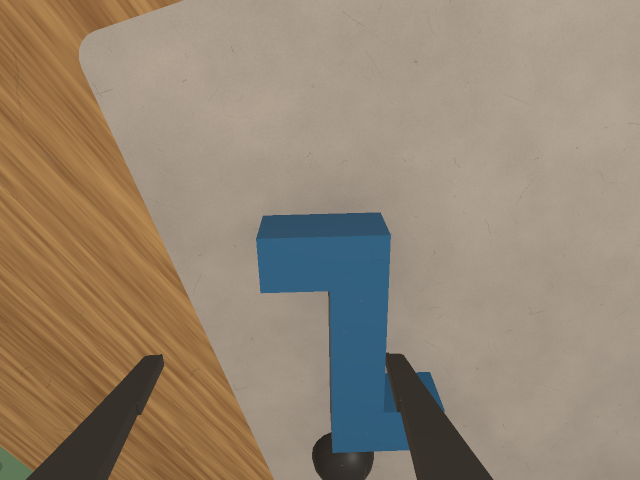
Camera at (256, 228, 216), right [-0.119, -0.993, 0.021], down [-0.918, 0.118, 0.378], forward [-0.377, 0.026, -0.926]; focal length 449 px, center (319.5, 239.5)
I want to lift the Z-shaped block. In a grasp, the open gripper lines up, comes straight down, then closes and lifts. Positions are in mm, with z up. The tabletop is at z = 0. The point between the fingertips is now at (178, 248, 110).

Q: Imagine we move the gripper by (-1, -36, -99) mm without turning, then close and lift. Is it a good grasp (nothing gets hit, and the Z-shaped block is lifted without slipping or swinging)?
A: No

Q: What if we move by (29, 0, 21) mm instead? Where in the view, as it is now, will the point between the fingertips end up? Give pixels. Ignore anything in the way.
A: (246, 308)

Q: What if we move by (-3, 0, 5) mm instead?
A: (275, 379)
